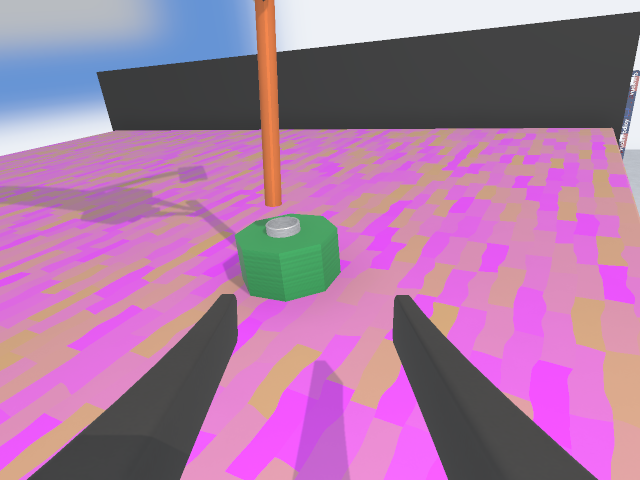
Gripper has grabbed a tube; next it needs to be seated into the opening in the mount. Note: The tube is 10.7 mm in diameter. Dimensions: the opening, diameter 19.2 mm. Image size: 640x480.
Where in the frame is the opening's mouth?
[282, 222]

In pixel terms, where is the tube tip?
[273, 204]

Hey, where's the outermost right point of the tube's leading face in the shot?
[281, 204]

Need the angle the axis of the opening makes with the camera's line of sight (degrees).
70

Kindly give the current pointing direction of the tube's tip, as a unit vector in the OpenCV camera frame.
[0.00, 0.93, 0.37]

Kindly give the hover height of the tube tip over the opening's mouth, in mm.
11.6

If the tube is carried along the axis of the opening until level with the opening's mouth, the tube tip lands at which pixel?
[275, 221]

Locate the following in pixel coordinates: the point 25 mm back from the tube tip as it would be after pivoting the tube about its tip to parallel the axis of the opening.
[267, 166]

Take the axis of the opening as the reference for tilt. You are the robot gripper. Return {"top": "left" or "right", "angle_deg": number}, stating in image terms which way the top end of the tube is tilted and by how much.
{"top": "right", "angle_deg": 5}

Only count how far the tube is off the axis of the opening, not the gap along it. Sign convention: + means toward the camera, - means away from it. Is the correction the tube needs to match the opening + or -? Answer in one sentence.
The correction is +.

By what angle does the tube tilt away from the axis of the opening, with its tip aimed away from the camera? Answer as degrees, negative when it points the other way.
-2
